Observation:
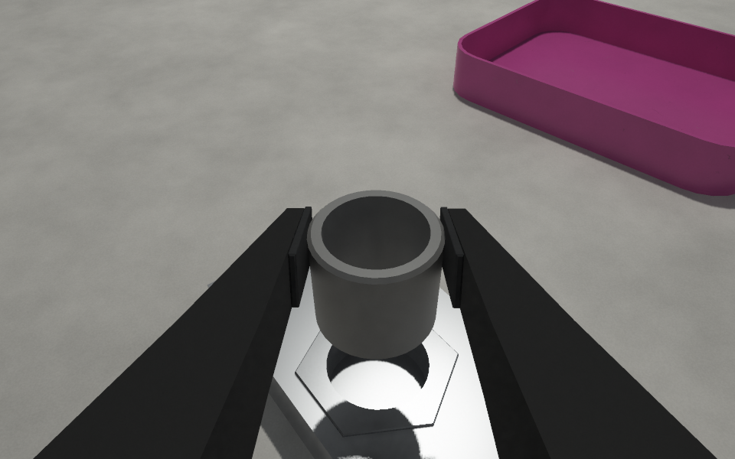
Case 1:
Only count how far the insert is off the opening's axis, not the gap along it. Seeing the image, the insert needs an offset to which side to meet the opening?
The right

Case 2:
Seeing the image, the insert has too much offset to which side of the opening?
The left

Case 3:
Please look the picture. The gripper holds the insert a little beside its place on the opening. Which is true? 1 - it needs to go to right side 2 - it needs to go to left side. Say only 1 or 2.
1

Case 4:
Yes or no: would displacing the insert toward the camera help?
No

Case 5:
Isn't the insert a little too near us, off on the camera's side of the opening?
Yes

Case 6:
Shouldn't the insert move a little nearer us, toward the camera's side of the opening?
No
